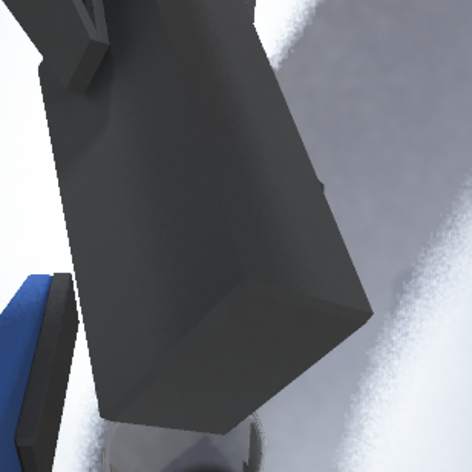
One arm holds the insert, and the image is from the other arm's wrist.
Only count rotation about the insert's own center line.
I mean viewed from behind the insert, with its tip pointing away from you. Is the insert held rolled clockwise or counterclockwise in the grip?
Counterclockwise

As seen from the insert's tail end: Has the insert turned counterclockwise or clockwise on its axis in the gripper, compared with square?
Counterclockwise

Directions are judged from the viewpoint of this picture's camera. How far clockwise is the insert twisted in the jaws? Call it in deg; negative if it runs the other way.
6
